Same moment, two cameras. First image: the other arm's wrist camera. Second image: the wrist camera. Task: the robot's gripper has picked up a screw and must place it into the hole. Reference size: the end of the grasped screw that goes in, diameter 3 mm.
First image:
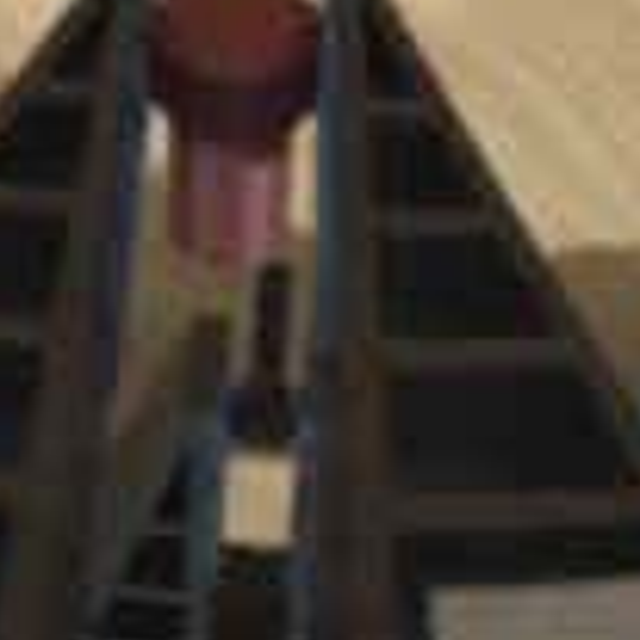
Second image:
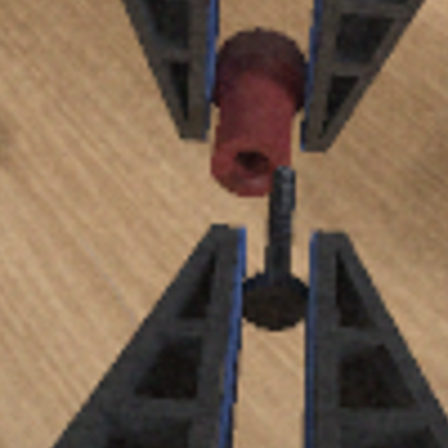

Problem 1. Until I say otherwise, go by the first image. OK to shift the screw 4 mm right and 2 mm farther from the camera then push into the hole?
Not yet. That move goes the wrong way. Move the screw 4 mm left and 2 mm farther from the camera. Then push it straight in.
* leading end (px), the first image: [276, 272]
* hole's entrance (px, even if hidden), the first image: [227, 227]
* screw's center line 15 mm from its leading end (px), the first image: [266, 376]
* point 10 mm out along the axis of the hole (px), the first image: [223, 302]
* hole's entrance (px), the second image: [250, 168]
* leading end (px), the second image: [284, 174]
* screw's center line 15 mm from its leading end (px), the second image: [277, 261]
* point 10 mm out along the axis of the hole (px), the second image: [244, 222]
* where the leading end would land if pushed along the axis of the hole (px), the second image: [285, 158]
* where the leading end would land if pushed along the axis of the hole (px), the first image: [277, 248]
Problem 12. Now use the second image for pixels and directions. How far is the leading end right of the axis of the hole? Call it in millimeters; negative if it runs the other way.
4
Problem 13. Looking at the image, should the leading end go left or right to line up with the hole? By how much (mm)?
4 mm left
